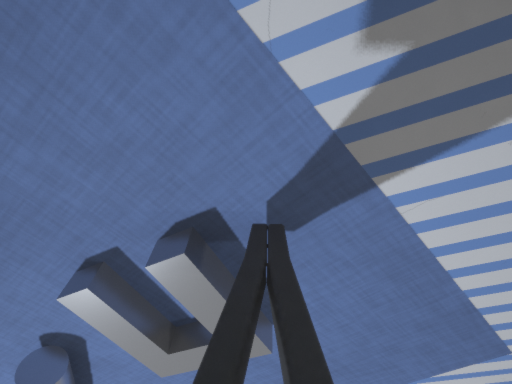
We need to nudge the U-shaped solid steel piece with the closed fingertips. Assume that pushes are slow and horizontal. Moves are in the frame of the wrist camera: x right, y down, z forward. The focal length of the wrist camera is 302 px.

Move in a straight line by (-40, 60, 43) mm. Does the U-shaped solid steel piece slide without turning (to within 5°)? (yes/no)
no

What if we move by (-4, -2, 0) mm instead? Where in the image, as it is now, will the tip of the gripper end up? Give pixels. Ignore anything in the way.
(260, 234)

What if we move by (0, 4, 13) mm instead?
(266, 242)

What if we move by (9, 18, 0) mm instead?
(286, 275)
